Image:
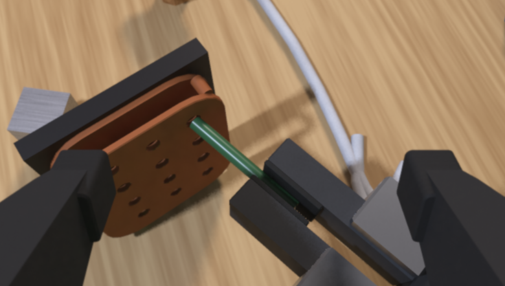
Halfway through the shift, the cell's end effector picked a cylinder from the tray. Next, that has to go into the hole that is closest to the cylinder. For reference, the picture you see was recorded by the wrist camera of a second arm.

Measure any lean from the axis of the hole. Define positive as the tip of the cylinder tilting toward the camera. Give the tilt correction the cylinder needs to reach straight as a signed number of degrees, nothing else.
-7

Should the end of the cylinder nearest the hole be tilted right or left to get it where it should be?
right

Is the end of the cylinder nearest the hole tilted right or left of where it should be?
left

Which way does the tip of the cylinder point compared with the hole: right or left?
Left
